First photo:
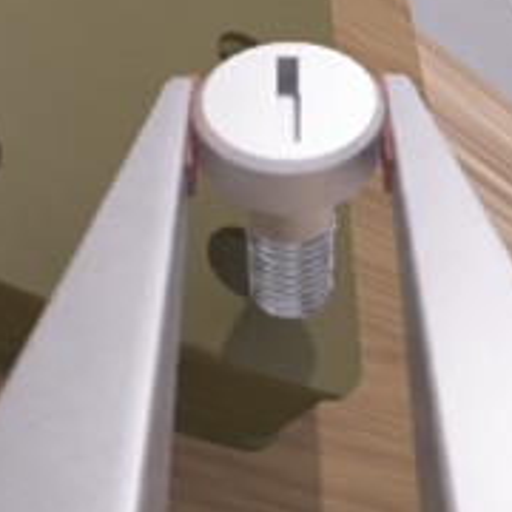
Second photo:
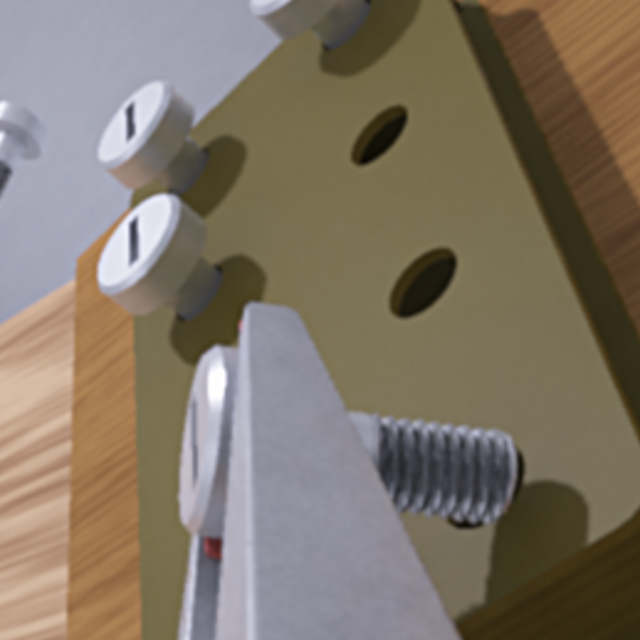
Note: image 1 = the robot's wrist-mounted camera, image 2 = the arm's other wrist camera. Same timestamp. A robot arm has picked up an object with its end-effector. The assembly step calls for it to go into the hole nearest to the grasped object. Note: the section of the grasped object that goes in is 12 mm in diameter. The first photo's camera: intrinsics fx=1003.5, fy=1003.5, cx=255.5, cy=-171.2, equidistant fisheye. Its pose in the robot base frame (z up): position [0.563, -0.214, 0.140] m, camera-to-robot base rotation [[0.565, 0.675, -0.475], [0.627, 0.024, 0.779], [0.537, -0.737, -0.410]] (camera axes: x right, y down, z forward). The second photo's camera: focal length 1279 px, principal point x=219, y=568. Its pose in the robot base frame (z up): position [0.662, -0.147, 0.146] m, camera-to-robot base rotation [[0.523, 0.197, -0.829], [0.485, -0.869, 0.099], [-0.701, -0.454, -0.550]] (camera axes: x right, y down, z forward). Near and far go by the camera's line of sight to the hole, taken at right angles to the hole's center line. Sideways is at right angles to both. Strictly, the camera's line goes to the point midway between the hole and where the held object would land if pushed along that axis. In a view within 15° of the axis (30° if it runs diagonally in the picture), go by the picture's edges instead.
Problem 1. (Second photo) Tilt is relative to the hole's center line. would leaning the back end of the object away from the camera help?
no

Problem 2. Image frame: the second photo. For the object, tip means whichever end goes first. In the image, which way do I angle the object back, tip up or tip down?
Tip down

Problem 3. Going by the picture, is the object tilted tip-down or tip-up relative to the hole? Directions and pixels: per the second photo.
tip-up

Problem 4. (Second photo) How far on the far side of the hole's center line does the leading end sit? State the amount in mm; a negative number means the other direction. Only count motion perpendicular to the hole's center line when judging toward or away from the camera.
-7.3

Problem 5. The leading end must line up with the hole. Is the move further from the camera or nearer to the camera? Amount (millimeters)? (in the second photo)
7.3 mm further

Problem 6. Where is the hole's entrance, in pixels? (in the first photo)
x=245, y=262

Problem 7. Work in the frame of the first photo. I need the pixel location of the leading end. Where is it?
x=290, y=288

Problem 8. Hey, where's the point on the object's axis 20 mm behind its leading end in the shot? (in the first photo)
x=289, y=199

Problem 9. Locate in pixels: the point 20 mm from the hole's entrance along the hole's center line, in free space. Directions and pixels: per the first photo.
x=322, y=191

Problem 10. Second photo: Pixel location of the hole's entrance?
x=482, y=485

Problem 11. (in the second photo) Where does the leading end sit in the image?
x=499, y=478

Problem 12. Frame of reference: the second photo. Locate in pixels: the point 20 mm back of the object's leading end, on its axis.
x=343, y=458

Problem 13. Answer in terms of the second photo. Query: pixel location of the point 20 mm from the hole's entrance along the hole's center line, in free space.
x=386, y=405

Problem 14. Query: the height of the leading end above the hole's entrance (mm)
4.9

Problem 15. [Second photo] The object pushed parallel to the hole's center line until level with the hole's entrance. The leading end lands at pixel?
x=521, y=497

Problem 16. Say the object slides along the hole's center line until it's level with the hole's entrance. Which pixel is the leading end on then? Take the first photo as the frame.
x=272, y=304

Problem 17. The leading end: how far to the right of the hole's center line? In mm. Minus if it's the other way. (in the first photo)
7.4

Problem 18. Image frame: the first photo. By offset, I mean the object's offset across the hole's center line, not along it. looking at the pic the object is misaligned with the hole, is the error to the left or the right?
to the right
